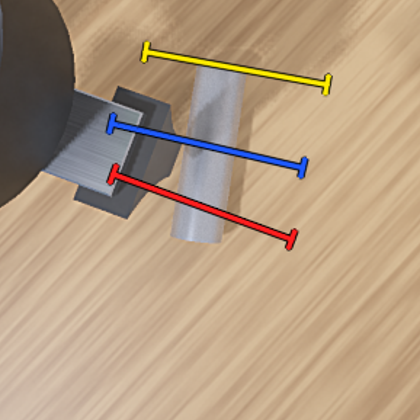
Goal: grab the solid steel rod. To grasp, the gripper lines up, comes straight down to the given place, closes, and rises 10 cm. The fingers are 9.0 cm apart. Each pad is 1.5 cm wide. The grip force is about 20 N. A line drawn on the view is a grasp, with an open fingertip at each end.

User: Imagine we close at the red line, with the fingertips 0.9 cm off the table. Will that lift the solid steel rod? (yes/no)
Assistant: yes
